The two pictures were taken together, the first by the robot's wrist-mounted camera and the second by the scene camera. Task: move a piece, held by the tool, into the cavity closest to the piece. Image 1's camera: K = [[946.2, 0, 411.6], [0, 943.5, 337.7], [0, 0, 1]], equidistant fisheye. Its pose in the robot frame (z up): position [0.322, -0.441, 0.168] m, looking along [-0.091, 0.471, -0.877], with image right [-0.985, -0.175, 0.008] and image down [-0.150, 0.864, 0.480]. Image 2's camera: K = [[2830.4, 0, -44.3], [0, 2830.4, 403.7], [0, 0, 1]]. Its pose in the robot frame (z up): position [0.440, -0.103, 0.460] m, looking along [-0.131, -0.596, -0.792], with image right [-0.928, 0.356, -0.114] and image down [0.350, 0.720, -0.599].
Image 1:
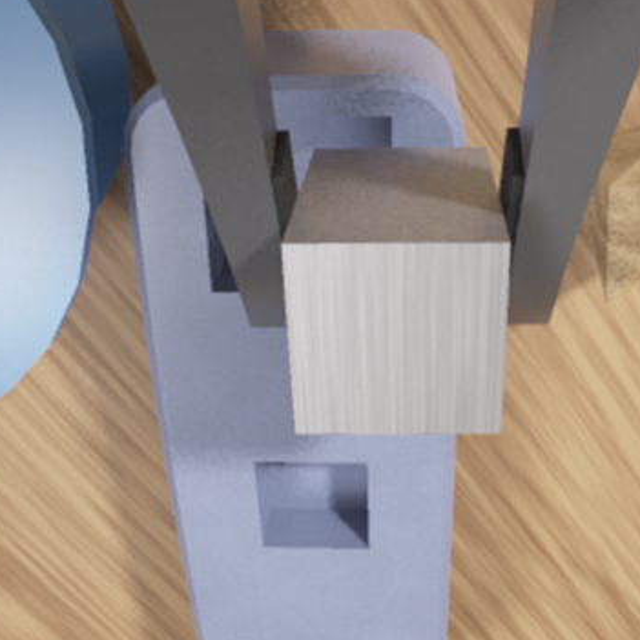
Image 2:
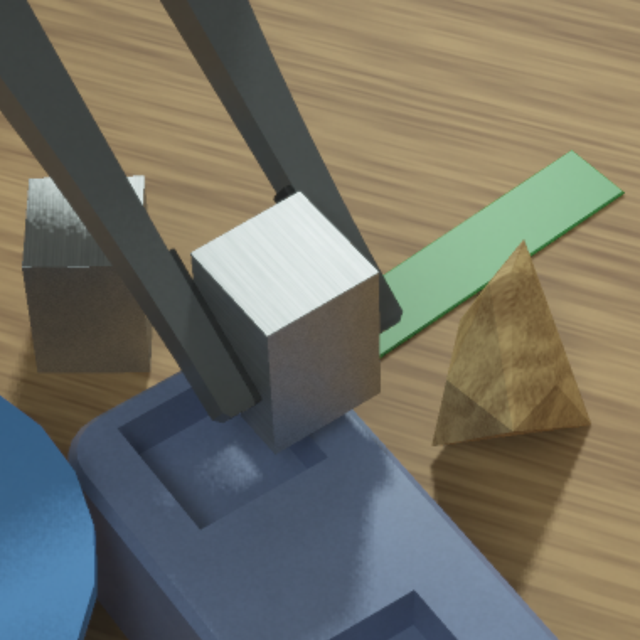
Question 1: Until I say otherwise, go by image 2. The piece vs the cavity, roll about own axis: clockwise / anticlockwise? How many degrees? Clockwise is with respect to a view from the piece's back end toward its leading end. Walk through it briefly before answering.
Across its leading end, its midline runs from (238, 413) to (342, 352)
Matched to the cavity, that would run from (237, 412) to (343, 353)
So it's rolled about 1° anticlockwise
=> anticlockwise, 1 degree

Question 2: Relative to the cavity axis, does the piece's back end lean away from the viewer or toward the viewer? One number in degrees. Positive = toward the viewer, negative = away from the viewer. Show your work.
If it were straight, the piece would be seen about 37° from end-on
It's seen about 37° from end-on
Its back end leans 37 - 37 = 0°
=> 0

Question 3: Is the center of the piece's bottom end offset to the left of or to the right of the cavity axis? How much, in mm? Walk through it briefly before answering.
Leading end at (290, 382), cavity at (221, 442)
Gap along the axis ≈ 6.8 mm
Pushed straight in, it lands at (291, 405)
Its miss has a component of 71.6 px to the right
Scale that way ≈ 5.46 px/mm
Offset = 71.6 / 5.46 = 13.1 mm
=> right, 13.1 mm

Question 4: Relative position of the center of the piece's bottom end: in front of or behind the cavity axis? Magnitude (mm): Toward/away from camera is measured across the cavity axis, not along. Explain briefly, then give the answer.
Image 2: leading end at (290, 382), cavity at (221, 442)
Image 1: leading end at (401, 227), cavity at (297, 207)
Let g be the gap along the axis, d the offset away from image 2's camera, and s the offset to the right in image 2
s ≈ 13.1 mm
In image 2 it looks 10.1 mm out along the axis: 0.59 g + 0.81 d - 0.02 s = 10.1
In image 1 it looks -1.5 mm out along the axis: 0.37 g - 0.9 d + 0.23 s = -1.5
Solving: g = 6.8 mm, d = 7.8 mm
=> behind, 7.8 mm

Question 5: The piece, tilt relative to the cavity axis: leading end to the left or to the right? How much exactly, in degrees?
right, 1 degree
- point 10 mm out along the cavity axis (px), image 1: (289, 233)
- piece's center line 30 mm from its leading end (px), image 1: (397, 325)
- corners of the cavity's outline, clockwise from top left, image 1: (197, 118), (392, 116), (392, 293), (211, 293)
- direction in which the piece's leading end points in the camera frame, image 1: [0.00, -0.47, 0.88]
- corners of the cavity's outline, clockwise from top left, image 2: (117, 428), (242, 359), (328, 457), (200, 530)
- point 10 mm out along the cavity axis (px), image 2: (219, 410)
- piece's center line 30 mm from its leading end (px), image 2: (284, 278)
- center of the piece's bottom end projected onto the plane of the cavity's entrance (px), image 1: (401, 209)

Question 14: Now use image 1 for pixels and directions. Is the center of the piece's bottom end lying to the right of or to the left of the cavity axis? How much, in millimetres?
right, 15.1 mm
